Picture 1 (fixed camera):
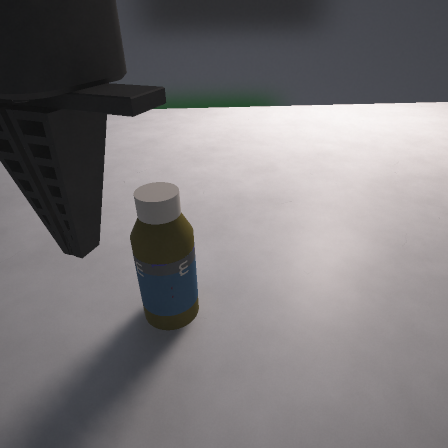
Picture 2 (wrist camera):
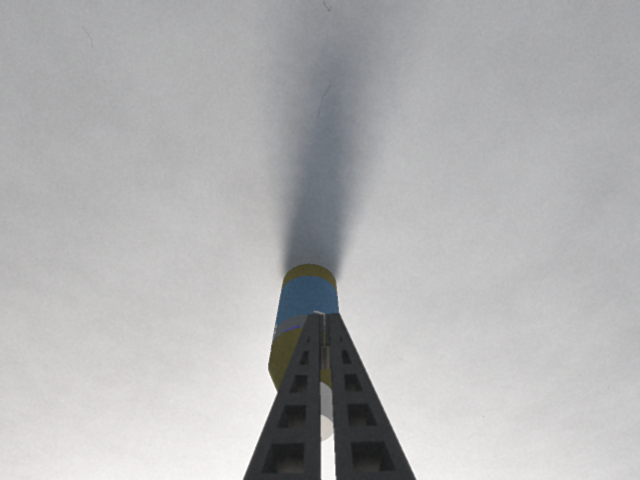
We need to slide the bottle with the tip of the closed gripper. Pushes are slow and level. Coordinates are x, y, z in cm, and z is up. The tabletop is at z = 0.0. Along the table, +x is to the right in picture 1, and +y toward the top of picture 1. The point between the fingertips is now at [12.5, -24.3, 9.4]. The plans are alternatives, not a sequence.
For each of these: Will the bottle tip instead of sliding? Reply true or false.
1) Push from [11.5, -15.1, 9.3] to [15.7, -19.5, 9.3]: true
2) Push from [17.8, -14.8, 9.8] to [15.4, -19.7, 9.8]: true
